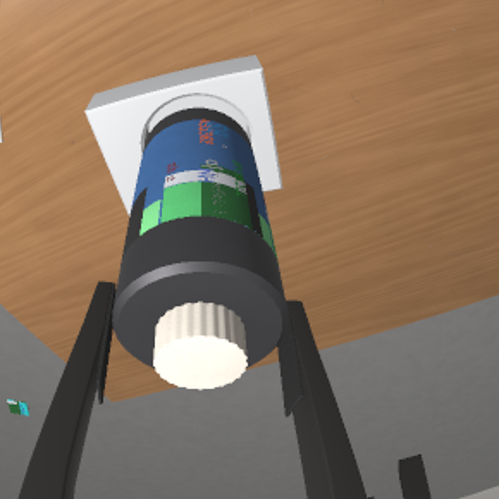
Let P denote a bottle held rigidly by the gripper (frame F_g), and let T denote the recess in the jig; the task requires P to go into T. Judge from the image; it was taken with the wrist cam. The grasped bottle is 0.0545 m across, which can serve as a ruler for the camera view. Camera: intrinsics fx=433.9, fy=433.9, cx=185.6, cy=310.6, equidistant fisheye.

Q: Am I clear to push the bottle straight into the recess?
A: Yes. It's lined up and straight, so guide it straight in.
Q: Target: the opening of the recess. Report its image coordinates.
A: [198, 146]
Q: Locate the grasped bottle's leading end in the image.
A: [198, 156]
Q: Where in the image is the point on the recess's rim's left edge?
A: [144, 148]
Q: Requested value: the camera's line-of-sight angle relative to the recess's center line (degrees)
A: 27
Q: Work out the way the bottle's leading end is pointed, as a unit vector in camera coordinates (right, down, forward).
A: [0.01, -0.75, 0.67]
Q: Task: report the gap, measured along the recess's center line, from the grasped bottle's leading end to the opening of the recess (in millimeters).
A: 11
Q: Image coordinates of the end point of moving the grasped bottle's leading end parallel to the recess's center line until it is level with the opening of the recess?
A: [197, 146]
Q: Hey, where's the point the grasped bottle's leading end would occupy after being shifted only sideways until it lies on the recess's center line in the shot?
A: [198, 156]
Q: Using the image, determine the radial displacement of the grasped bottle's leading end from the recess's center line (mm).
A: 0
